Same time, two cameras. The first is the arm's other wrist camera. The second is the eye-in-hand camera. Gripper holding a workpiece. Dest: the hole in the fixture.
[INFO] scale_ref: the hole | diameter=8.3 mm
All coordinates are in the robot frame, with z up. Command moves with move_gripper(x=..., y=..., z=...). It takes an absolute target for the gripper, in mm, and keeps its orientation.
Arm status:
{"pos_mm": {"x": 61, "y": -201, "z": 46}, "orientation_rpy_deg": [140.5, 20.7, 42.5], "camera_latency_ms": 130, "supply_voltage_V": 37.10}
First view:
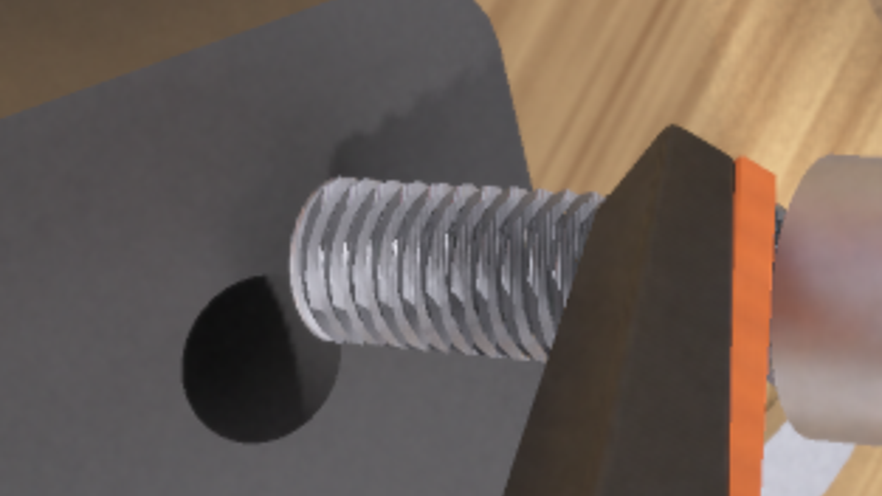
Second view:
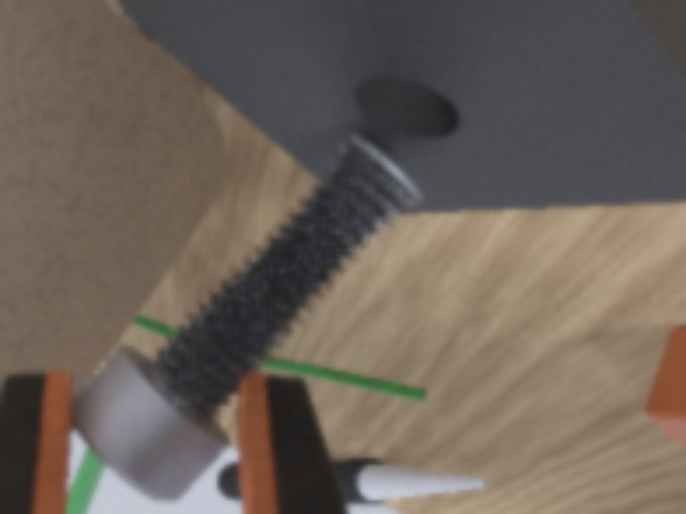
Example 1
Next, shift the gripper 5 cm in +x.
move_gripper(x=111, y=-201, z=46)
